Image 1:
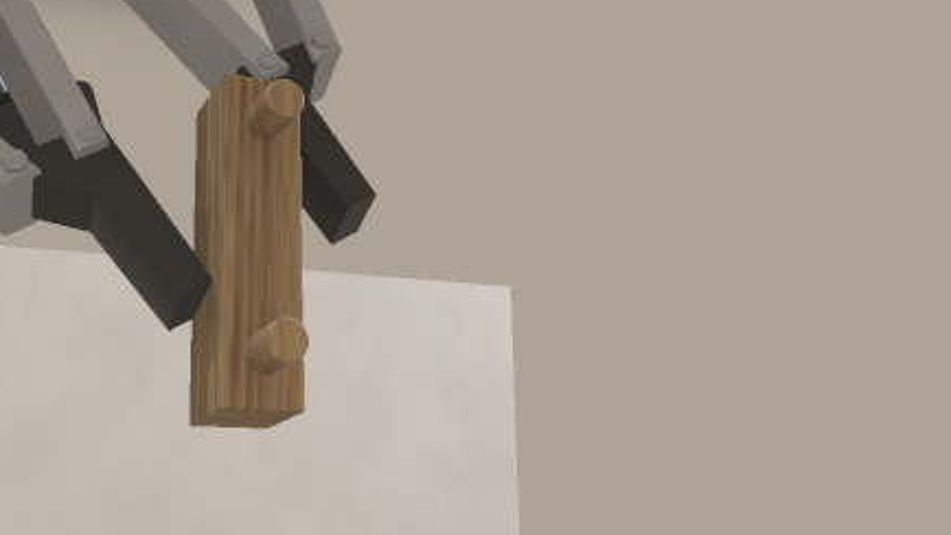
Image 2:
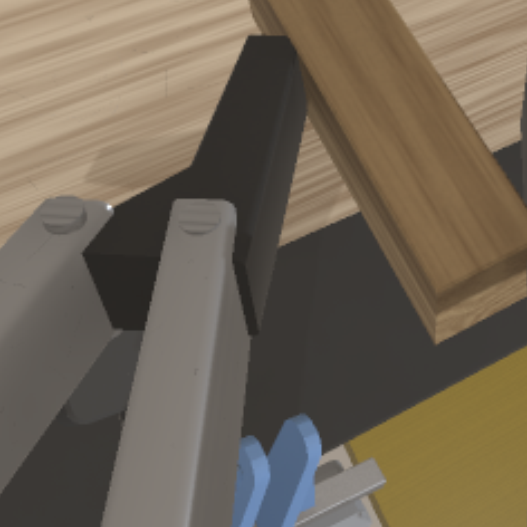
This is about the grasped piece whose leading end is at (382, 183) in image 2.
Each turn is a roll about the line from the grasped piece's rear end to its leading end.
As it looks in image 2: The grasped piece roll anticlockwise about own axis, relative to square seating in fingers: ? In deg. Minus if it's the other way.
+31

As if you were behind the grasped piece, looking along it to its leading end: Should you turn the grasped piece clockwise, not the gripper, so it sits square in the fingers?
yes

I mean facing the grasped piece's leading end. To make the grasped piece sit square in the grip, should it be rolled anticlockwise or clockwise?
anticlockwise

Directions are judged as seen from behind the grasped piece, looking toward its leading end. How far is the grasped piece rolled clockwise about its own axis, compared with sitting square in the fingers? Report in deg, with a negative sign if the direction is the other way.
-31
